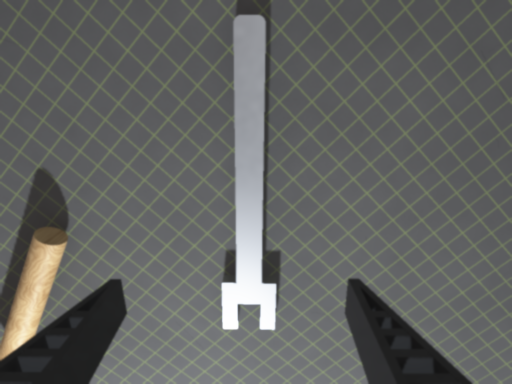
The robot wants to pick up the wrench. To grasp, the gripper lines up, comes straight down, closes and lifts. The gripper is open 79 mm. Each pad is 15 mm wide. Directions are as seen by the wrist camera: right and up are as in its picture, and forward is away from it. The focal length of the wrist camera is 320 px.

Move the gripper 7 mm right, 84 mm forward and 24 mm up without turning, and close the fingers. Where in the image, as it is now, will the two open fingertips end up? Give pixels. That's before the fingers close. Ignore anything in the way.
(191, 213) and (319, 212)

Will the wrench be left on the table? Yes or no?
No

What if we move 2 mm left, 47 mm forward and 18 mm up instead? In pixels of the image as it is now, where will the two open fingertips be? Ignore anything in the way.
(158, 229) and (315, 228)
